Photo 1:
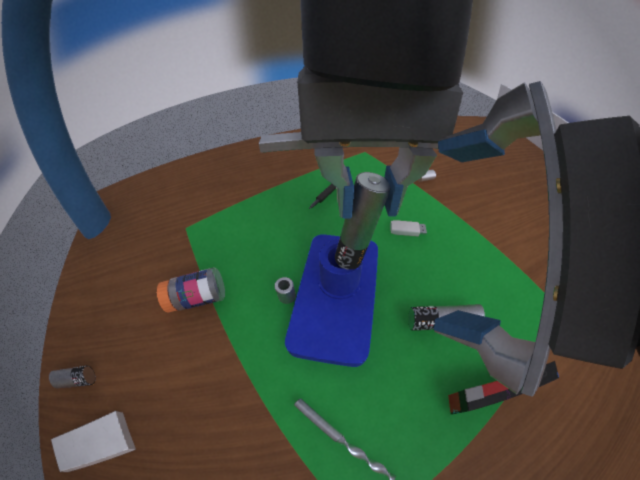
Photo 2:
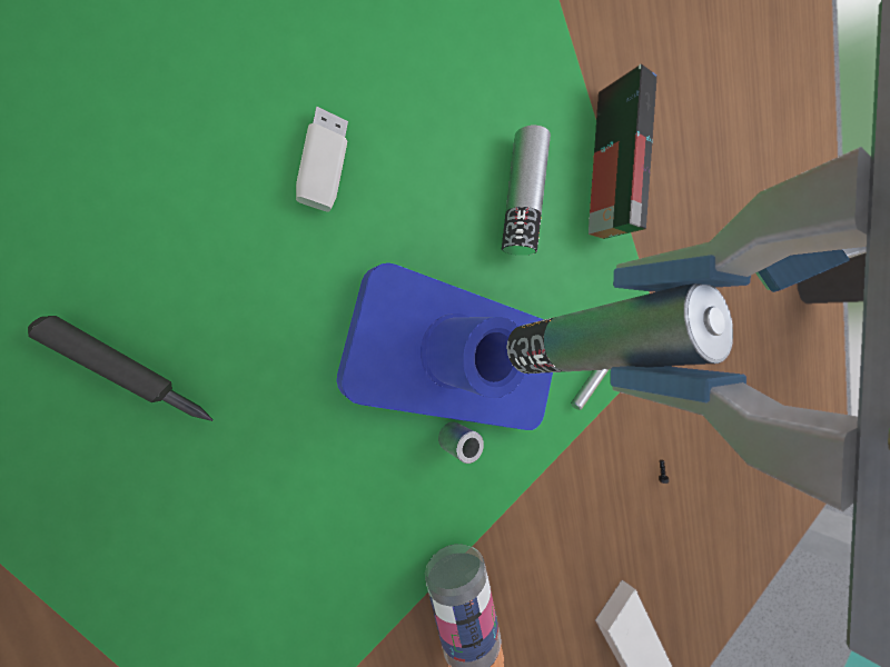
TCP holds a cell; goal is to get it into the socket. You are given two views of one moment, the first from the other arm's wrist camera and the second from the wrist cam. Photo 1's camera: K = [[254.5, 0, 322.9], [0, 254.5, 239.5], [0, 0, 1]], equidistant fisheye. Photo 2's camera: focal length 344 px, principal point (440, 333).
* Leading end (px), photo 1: (348, 258)
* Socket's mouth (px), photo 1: (341, 255)
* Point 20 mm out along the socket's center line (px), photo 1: (342, 239)
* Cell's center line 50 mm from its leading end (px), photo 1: (365, 207)
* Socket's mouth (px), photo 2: (498, 357)
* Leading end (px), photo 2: (526, 349)
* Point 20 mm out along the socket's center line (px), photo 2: (530, 362)
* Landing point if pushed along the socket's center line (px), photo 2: (514, 348)
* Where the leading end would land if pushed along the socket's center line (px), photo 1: (347, 264)
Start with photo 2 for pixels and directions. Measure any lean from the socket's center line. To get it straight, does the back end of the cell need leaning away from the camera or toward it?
Away from the camera
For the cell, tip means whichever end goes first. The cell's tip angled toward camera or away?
away
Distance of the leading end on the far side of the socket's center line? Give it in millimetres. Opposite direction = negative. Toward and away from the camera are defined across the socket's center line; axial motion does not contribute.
8.7
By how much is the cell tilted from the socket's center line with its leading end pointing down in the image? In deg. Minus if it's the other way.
9
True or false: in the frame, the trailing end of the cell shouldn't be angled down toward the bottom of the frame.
False
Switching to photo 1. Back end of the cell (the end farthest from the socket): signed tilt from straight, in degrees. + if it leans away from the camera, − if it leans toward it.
4°
